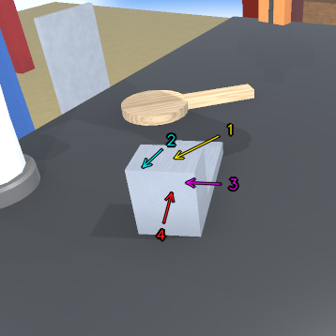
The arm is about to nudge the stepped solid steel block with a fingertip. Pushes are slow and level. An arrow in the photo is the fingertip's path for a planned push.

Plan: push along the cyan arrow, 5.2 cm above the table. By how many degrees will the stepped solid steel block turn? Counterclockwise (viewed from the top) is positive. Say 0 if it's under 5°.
10
